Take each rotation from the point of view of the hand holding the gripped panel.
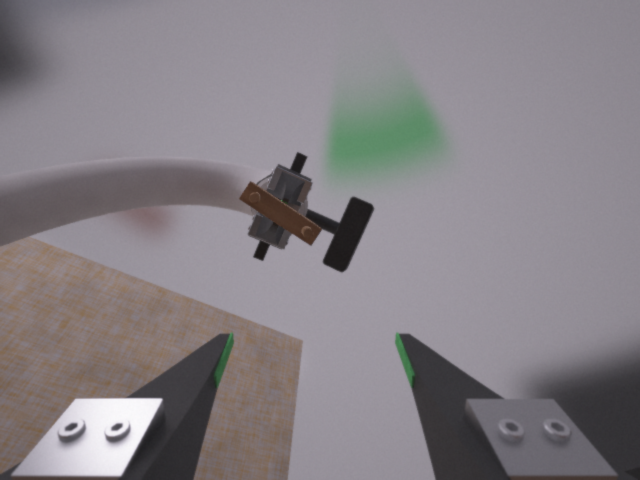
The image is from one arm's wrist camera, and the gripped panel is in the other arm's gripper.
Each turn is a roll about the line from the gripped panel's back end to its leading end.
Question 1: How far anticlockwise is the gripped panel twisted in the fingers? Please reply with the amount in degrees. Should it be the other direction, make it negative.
+10
